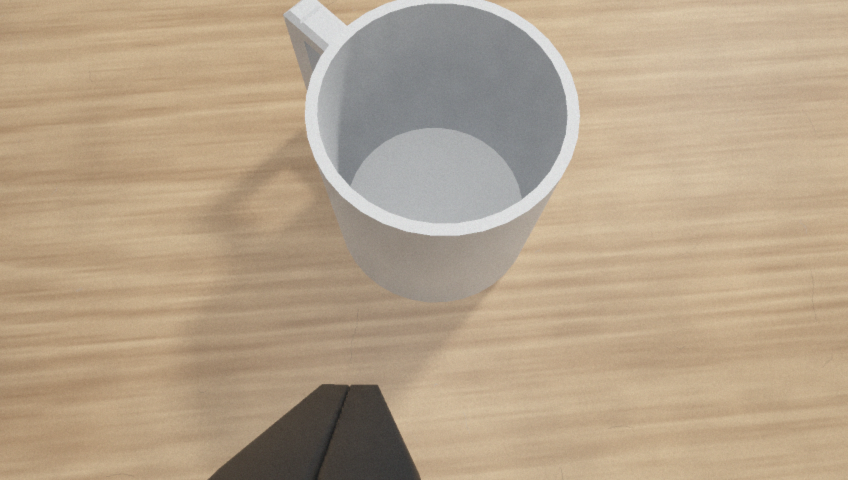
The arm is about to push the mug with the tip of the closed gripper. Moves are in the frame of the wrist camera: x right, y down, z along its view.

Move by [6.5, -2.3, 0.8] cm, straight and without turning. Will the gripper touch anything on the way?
No.

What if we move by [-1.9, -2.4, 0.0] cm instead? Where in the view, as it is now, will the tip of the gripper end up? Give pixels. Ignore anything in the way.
[281, 307]

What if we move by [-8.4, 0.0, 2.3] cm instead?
[93, 376]
